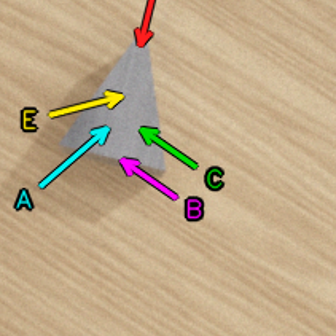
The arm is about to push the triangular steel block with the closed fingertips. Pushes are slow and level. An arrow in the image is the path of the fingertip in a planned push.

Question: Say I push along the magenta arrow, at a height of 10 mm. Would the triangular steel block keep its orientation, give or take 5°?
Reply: Yes
